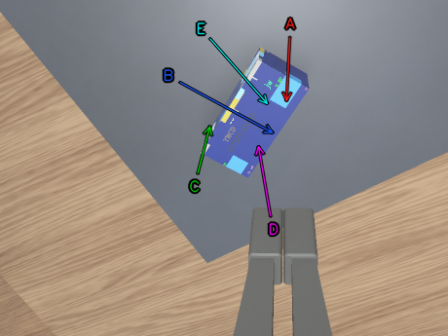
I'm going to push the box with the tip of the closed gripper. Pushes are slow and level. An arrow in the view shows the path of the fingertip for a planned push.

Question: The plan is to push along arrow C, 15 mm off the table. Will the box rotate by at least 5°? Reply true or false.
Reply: true
